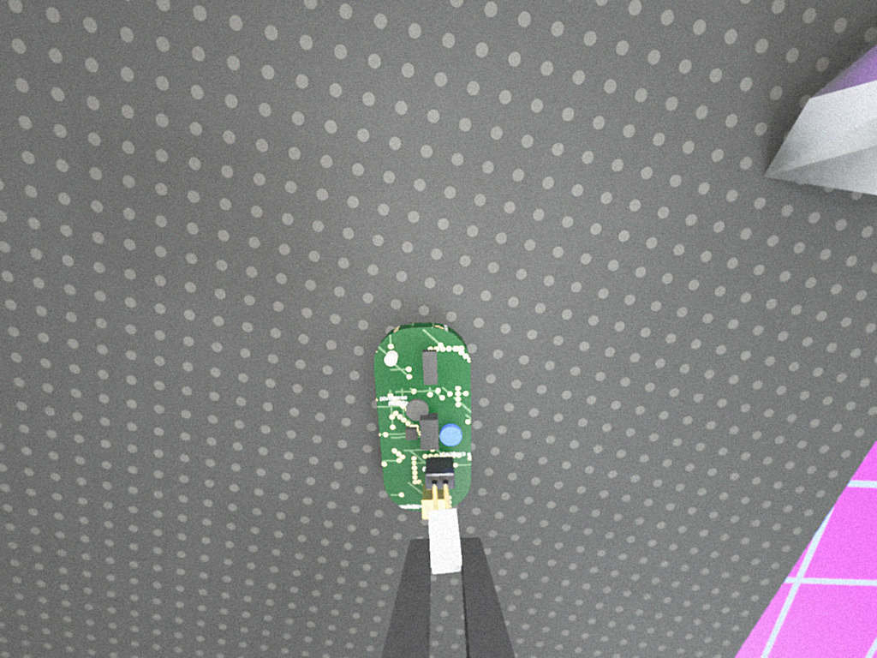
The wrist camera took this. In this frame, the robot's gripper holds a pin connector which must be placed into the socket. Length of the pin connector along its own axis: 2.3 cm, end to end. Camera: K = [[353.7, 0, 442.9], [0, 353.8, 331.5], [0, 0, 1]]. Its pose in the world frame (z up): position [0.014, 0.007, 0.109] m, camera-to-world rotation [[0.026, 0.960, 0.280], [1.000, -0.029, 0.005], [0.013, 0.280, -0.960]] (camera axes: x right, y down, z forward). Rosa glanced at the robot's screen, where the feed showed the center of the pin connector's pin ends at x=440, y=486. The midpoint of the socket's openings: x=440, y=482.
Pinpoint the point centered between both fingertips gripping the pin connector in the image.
x=445, y=550

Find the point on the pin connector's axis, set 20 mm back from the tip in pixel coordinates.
x=445, y=557

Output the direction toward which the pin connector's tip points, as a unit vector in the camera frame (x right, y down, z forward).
[-0.08, -0.62, 0.78]

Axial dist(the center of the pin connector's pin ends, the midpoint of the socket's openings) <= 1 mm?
Yes

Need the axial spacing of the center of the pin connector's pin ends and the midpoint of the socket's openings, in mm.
0.5 mm

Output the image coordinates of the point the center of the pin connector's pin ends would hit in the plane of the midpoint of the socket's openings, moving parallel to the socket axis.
x=440, y=485

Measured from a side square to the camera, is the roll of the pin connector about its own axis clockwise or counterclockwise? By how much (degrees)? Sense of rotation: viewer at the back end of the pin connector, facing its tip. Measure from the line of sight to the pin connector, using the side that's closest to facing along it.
Clockwise, 2°

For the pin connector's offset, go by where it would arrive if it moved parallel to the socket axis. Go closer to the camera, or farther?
Closer.

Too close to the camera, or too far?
Too far.

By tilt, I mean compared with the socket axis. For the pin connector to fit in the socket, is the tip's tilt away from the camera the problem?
No

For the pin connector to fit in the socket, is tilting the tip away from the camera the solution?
Yes

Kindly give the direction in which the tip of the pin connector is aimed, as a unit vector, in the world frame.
[-0.38, -0.06, -0.92]

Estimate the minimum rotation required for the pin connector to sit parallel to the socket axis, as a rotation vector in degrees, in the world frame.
[4, -22, 0]

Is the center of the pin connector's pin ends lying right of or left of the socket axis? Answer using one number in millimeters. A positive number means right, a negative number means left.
0.0

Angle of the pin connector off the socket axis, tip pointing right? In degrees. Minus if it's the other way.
-4

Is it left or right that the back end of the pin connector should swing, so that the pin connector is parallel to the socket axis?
Left

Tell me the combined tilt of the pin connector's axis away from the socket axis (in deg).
23°
